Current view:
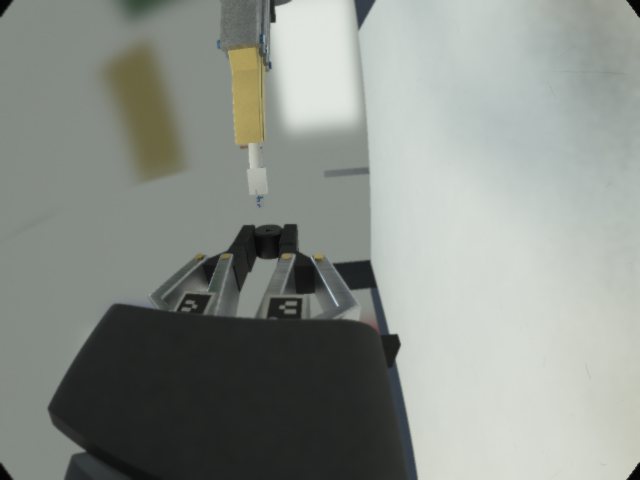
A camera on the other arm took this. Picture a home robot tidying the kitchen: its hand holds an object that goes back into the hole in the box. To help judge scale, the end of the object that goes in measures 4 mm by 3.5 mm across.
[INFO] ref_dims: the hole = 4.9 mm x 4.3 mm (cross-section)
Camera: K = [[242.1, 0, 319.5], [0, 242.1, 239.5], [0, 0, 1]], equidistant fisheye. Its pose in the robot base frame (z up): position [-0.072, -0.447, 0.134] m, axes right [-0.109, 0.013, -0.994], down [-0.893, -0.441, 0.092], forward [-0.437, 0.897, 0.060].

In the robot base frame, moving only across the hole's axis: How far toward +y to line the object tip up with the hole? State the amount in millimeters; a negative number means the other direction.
+3.5
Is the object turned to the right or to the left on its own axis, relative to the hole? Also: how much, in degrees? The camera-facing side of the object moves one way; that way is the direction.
Hard to tell from this view: somewhere between 58.0° left and 7.0° right. I'd look again from closer, or from another side.
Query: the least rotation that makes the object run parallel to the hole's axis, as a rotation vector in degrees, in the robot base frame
[0, 1, 1]
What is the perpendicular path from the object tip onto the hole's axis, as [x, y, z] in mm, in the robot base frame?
[-0.2, 3.5, -1.9]
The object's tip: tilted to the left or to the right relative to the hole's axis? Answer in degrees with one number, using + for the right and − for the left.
+0.8
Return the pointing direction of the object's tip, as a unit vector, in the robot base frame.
[-1.00, 0.01, 0.09]
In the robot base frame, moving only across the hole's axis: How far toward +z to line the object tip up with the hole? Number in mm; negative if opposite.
-1.9
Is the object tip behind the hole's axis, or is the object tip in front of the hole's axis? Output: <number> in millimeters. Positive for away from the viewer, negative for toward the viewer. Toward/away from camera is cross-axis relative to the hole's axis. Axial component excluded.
-2.9
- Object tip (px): (260,207)
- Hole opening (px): (267,230)
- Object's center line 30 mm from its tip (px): (254,153)
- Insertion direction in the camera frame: [0.01, 0.90, 0.44]
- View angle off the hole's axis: 66.8°
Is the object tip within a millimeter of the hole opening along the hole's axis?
No
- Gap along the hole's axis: 15.8 mm
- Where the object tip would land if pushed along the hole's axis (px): (263,233)
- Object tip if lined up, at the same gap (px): (265,204)
